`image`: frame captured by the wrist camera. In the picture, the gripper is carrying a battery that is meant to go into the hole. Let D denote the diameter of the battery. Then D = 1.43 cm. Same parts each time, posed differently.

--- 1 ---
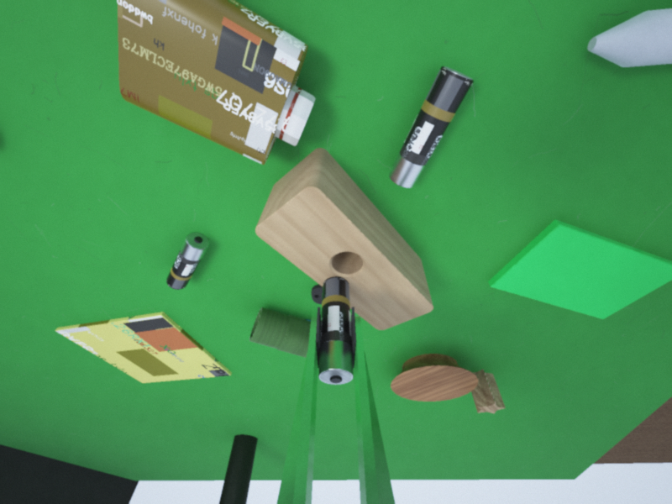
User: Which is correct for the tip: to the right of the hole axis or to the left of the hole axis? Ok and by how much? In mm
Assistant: 5.4 mm left
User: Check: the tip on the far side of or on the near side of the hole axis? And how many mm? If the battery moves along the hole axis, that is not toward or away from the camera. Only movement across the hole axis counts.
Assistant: 15.2 mm to the far side
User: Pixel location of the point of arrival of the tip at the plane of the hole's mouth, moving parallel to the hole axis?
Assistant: (336, 284)
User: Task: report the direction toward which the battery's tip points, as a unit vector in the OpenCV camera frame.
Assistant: [0.00, -0.67, 0.74]
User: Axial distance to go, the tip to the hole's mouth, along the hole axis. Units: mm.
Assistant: 0.4 mm

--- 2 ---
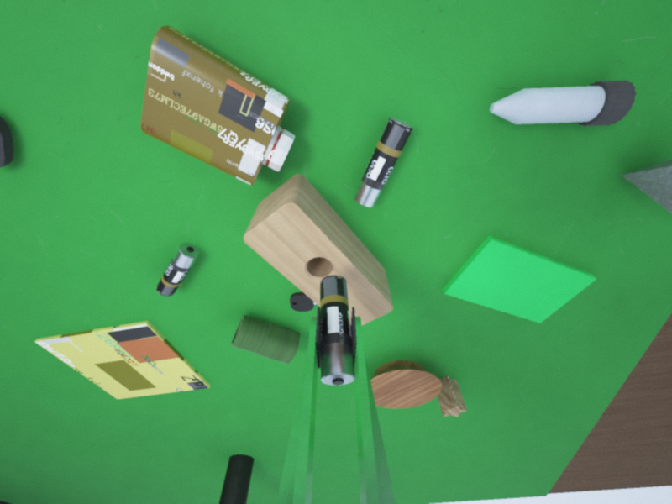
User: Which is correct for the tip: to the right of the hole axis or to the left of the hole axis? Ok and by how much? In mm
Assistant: 8.2 mm right
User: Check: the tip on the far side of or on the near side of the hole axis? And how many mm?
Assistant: 7.6 mm to the near side
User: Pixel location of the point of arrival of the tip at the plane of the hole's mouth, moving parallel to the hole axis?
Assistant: (333, 259)
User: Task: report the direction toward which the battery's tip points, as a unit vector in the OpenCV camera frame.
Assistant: [-0.05, -0.73, 0.69]
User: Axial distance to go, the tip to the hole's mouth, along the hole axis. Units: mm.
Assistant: 20.1 mm

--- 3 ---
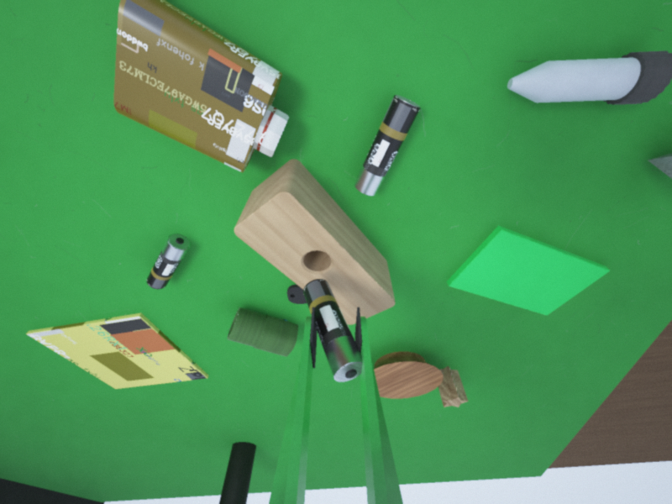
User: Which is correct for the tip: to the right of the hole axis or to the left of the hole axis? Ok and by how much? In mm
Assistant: 0.4 mm right
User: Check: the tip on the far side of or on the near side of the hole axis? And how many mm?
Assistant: 5.3 mm to the far side
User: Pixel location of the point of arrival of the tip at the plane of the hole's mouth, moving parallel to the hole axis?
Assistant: (317, 269)
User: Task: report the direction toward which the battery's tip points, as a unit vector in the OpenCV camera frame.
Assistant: [-0.33, -0.60, 0.73]
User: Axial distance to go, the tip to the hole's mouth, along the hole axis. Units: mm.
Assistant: 14.6 mm

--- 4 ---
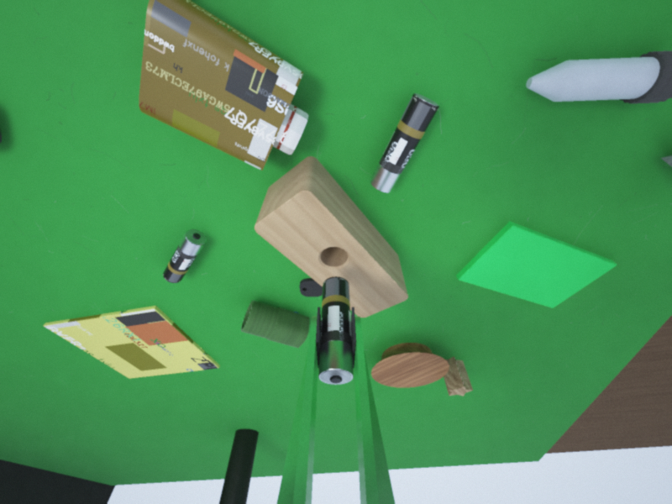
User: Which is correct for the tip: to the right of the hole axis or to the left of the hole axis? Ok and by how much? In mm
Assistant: 1.1 mm right
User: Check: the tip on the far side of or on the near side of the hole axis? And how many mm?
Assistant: 2.7 mm to the far side
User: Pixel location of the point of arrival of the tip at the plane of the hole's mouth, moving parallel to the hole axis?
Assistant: (335, 261)
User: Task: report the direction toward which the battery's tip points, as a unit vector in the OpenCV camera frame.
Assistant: [0.00, -0.67, 0.74]
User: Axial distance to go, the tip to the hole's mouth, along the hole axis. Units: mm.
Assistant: 18.0 mm

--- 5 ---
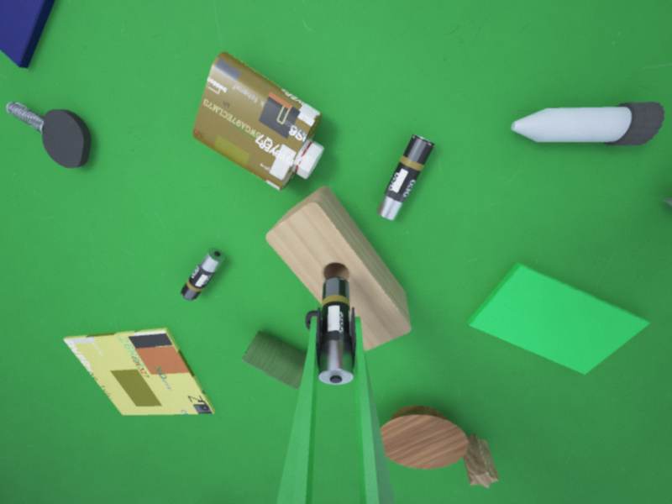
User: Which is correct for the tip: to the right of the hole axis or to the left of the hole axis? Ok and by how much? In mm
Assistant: 1.2 mm right
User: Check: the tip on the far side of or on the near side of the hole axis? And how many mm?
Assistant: 4.9 mm to the near side
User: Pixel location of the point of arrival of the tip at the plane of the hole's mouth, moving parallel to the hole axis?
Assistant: (339, 268)
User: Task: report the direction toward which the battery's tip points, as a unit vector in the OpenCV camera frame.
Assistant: [0.00, -0.67, 0.74]
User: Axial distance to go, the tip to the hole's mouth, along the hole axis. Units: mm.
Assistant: 18.1 mm

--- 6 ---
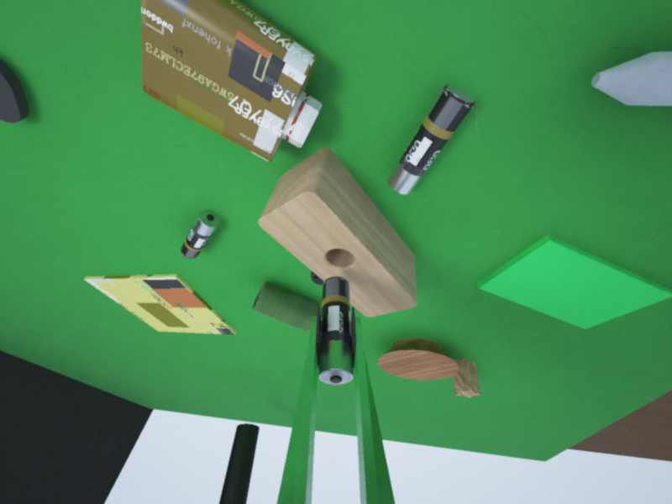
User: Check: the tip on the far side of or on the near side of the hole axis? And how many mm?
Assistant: 6.2 mm to the far side
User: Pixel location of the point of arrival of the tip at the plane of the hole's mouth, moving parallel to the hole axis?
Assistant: (339, 266)
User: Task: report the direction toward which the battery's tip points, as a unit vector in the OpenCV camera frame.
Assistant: [0.00, -0.67, 0.74]
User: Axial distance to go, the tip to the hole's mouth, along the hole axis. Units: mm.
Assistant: 12.6 mm

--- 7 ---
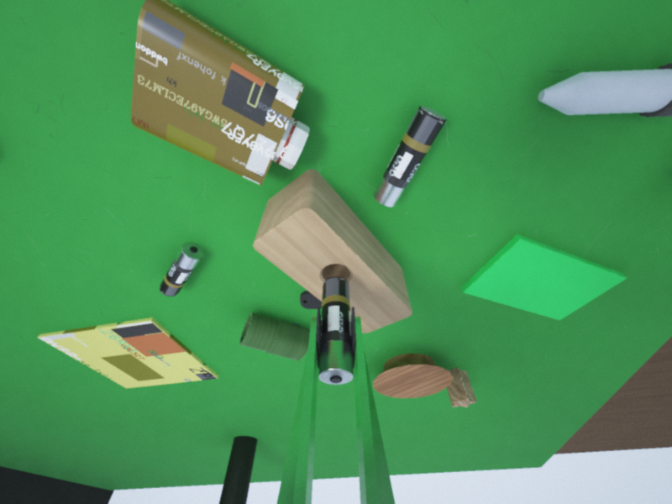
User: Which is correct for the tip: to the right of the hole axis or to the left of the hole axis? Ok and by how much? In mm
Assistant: 0.0 mm
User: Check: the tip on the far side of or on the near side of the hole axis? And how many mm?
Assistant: 0.0 mm
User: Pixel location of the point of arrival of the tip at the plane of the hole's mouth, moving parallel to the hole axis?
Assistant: (335, 275)
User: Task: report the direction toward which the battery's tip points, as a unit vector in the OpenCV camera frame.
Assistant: [0.00, -0.67, 0.74]
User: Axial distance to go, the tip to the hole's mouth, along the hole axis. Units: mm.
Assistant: 7.1 mm

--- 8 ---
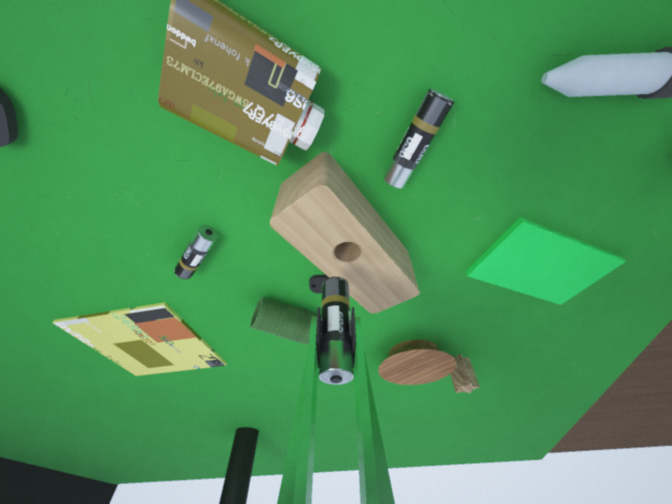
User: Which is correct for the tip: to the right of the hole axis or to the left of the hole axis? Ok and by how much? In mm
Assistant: 7.1 mm left
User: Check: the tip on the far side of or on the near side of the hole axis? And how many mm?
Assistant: 4.0 mm to the far side
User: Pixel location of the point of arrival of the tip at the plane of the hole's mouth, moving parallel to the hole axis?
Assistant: (335, 258)
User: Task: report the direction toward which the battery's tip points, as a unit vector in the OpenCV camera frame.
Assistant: [-0.01, -0.67, 0.74]
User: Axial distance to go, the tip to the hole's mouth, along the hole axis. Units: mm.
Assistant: 20.6 mm
